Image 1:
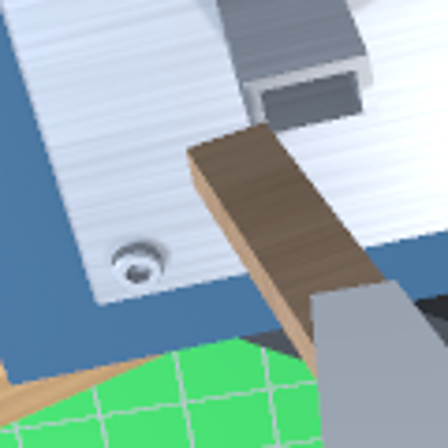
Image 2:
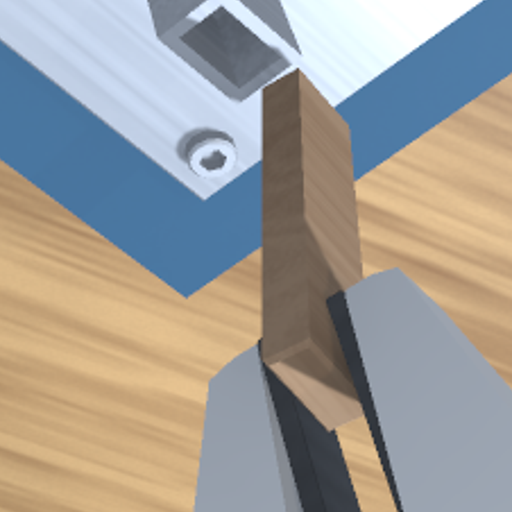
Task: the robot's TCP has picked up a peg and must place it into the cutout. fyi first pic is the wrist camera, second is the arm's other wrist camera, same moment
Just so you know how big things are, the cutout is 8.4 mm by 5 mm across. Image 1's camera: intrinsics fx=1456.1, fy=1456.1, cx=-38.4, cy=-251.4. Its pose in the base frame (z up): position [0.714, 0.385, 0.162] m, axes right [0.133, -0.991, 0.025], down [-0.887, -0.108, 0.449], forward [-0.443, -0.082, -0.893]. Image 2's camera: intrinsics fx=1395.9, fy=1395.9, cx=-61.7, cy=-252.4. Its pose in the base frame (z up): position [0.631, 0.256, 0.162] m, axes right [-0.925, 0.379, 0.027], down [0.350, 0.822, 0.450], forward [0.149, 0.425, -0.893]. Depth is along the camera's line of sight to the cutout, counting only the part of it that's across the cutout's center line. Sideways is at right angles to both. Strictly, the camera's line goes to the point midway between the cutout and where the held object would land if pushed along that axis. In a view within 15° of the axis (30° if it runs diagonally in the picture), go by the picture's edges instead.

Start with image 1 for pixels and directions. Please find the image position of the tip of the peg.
(227, 151)
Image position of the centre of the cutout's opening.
(311, 102)
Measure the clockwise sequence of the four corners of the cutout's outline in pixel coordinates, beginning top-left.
(259, 91), (355, 69), (363, 113), (269, 134)
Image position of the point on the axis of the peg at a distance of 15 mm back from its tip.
(301, 257)
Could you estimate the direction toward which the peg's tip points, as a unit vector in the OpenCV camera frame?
[-0.21, -0.29, 0.94]
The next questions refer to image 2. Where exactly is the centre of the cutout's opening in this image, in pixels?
(230, 47)
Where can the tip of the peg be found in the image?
(305, 104)
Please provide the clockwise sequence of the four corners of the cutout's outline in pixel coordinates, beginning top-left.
(178, 38), (221, 5), (281, 57), (239, 88)
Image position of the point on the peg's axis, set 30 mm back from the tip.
(317, 362)
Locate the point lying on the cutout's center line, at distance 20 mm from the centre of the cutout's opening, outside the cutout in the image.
(286, 215)
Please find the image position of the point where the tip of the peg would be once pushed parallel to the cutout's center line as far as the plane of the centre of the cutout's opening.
(299, 88)
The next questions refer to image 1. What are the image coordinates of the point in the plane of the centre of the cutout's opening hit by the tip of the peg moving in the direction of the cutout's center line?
(222, 134)
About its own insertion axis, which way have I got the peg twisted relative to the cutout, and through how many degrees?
Clockwise, through 3 degrees.
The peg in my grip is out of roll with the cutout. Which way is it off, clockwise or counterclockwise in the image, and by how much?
Clockwise, by 3°.
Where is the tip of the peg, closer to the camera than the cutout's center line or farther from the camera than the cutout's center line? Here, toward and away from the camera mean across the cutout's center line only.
farther
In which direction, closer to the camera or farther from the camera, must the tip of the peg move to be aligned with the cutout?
closer
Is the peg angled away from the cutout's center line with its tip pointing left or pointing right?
left
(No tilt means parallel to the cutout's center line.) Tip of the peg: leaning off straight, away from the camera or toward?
Away
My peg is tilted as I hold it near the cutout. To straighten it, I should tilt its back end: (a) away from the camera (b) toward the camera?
a
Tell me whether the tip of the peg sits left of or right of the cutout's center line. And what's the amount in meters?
left, 0.0082 m
